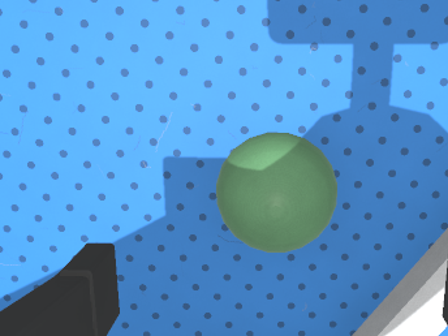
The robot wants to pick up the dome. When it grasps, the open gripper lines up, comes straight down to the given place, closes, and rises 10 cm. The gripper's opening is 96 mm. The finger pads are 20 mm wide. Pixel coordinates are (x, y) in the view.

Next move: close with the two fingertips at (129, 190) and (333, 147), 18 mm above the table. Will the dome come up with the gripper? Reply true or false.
false
